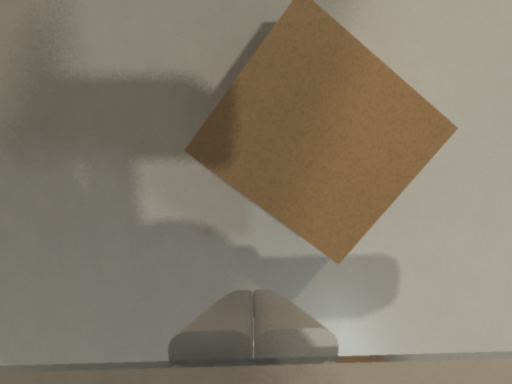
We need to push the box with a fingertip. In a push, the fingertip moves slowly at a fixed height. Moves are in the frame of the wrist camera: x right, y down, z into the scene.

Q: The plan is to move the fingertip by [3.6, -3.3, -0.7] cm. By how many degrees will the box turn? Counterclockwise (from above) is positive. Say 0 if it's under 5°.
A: 31

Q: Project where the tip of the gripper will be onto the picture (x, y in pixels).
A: [356, 209]
